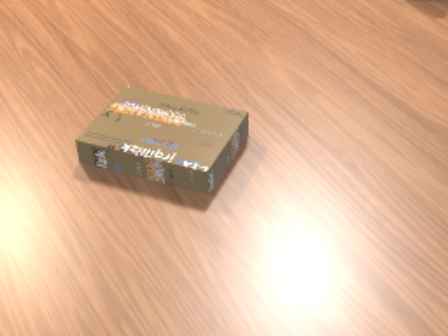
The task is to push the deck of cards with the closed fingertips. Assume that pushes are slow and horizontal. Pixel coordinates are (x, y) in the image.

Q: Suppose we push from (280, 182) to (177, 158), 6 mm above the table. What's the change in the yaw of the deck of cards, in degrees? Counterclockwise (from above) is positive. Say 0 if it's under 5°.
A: -15
